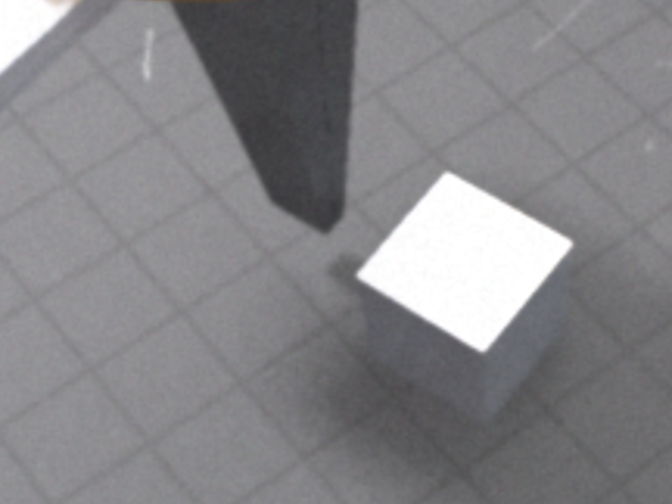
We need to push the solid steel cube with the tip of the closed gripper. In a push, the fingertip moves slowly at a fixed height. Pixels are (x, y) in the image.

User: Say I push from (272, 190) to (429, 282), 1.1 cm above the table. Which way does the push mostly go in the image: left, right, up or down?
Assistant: right

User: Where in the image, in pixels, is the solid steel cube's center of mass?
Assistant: (466, 300)

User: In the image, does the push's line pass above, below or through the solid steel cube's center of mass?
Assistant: Through it

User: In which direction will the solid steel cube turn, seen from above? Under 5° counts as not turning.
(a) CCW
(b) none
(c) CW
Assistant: b
